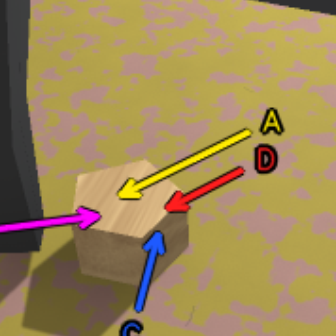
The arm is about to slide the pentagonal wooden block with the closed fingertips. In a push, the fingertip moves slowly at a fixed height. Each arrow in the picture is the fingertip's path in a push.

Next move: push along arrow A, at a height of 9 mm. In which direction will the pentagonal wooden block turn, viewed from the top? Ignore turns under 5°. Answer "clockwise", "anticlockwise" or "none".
anticlockwise
